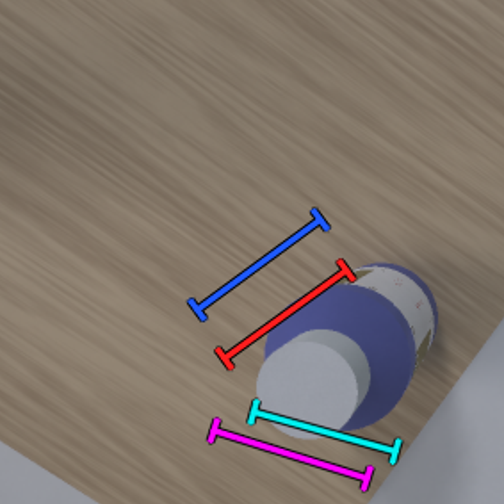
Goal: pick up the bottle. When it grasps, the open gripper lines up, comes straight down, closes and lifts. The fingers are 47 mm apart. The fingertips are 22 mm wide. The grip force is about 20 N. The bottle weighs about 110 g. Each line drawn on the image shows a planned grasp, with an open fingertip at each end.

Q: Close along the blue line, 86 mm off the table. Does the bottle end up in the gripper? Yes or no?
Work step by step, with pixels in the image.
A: Open fingertips: (197, 309) and (320, 219)
Way in: clear.
Between the pads: nothing. They close 11 mm to the side of it.
Answer: No
